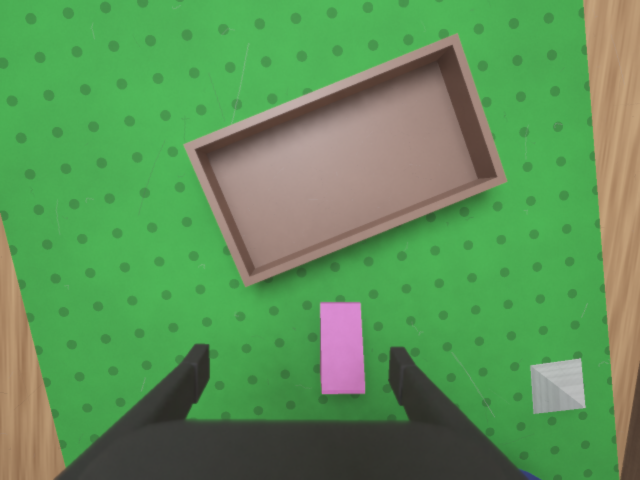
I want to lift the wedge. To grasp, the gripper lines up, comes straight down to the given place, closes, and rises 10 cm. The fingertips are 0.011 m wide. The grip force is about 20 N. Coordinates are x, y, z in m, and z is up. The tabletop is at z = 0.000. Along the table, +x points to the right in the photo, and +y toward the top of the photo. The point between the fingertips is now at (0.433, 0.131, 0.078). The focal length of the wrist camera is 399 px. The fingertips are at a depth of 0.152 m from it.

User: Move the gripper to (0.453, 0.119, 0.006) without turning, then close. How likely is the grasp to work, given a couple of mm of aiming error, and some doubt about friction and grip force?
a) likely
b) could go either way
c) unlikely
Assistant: a
